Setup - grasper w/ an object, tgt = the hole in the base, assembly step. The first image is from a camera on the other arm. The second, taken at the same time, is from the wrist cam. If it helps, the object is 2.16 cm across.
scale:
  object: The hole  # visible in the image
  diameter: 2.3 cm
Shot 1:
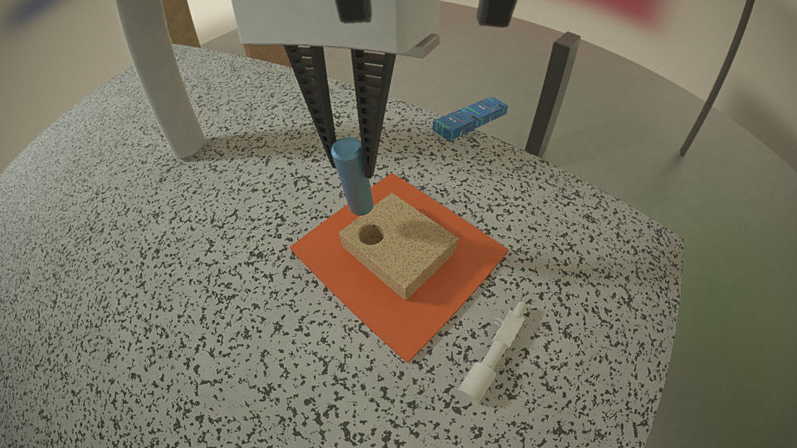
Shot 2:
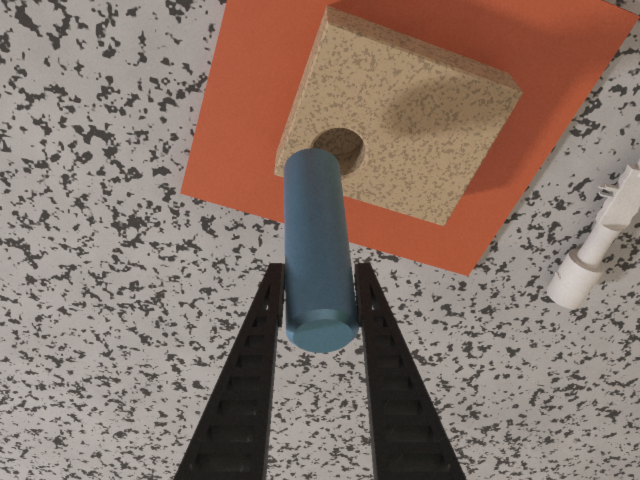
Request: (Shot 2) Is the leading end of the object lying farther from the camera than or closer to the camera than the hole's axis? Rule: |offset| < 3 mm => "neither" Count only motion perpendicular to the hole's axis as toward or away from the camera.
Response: Closer
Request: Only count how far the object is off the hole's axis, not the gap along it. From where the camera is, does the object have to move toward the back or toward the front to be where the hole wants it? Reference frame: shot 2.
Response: back
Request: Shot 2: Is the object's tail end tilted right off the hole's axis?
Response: Yes
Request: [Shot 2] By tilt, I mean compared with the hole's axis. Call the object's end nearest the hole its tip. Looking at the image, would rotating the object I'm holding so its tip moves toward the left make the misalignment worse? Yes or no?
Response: Yes
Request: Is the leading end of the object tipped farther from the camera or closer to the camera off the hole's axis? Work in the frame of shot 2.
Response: Closer
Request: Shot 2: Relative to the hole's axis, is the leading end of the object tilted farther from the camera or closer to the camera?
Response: Closer
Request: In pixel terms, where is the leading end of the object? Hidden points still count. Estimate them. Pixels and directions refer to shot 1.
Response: (361, 206)
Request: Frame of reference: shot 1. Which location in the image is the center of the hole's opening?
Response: (371, 233)
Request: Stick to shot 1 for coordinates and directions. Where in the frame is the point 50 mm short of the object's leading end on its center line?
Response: (352, 170)
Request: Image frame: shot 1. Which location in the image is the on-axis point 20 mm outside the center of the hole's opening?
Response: (369, 219)
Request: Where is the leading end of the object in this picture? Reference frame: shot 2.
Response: (311, 167)
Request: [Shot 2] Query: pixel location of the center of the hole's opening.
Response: (339, 153)
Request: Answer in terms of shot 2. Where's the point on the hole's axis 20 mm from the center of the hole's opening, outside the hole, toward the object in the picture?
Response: (340, 177)
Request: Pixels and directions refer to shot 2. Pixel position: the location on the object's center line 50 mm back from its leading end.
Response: (318, 266)
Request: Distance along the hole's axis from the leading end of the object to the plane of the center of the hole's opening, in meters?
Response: 0.025 m
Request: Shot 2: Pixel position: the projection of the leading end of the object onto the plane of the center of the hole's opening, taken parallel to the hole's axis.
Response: (312, 138)
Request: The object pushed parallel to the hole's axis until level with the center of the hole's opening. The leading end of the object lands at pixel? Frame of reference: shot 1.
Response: (364, 224)
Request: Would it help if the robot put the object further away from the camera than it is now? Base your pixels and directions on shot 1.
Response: No
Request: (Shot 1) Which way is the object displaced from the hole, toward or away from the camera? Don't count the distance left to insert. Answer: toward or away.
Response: away
